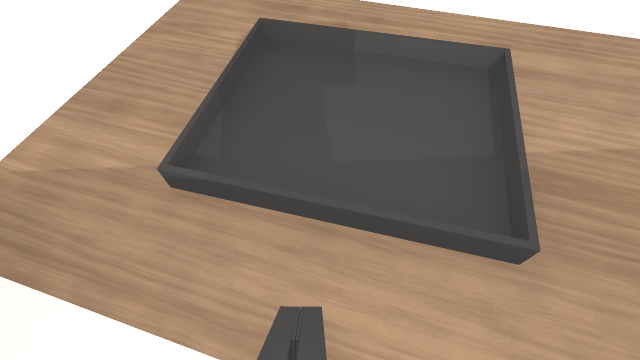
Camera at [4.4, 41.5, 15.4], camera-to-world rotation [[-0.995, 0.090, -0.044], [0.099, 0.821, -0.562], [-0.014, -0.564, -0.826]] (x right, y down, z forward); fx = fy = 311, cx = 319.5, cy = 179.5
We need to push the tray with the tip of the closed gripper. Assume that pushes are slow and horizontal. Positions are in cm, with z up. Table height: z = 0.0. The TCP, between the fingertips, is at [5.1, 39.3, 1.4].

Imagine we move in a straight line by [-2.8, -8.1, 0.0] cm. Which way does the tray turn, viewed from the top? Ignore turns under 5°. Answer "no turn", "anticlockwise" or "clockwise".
no turn

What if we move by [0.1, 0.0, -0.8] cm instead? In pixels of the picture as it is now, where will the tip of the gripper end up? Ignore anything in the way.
[300, 333]

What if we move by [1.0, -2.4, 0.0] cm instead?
[274, 274]

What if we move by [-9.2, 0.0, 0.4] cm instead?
[522, 303]
